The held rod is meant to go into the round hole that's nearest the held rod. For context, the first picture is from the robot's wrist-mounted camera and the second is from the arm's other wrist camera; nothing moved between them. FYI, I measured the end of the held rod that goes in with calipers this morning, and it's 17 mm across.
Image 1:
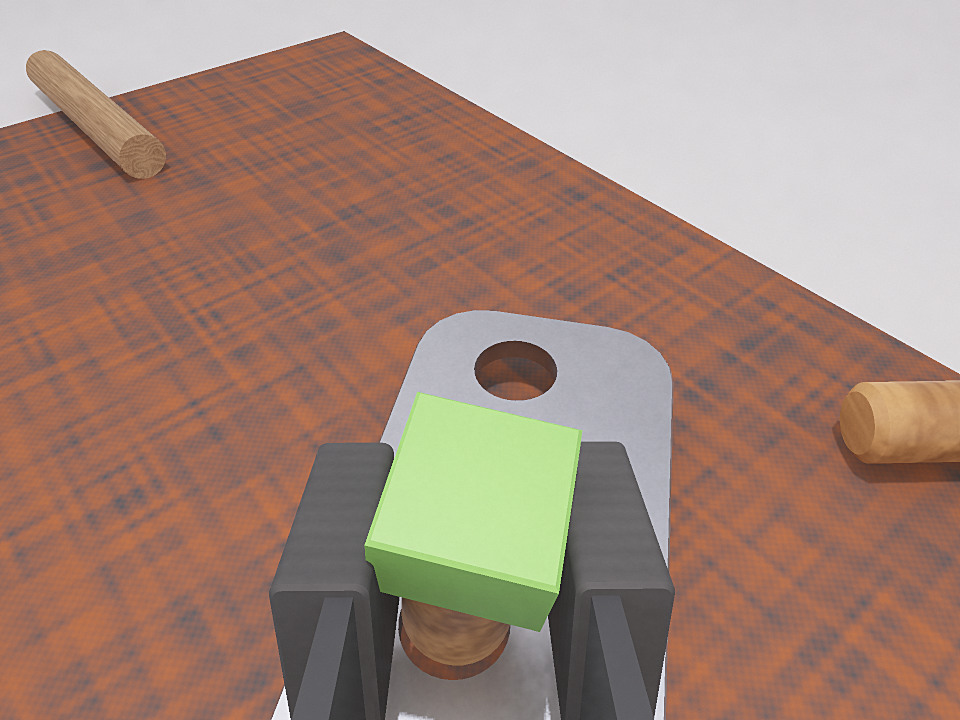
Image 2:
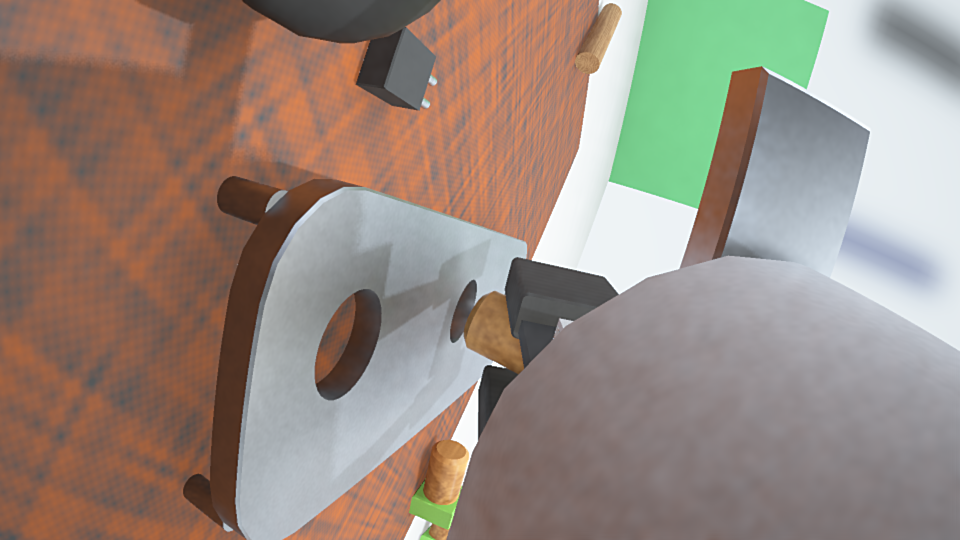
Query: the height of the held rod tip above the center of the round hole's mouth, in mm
3.6 mm
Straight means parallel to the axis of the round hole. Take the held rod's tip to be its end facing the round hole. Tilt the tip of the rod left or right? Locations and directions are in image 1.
Right
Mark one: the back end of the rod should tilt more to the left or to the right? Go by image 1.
left
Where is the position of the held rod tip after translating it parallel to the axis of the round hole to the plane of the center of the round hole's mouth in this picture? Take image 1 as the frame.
(456, 622)
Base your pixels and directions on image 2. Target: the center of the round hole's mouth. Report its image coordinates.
(464, 311)
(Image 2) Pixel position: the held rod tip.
(476, 316)
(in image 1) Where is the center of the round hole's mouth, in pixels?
(454, 622)
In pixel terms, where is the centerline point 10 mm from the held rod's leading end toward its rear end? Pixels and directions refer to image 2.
(509, 333)
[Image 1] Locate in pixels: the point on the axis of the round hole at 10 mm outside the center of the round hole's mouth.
(453, 593)
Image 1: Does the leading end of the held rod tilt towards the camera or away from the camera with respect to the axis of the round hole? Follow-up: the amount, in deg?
away, 6°
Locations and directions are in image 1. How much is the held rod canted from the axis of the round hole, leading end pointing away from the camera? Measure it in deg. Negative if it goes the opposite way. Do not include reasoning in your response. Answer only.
6
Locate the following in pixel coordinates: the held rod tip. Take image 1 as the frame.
(455, 612)
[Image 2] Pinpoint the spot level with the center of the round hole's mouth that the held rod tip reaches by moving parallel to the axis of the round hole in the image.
(463, 312)
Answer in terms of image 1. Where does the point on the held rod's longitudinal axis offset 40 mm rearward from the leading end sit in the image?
(480, 487)
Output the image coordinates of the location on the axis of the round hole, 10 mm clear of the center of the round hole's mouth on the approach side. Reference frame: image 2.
(498, 323)
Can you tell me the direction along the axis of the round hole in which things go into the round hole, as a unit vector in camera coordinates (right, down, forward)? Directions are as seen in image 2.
[-0.92, -0.30, 0.24]
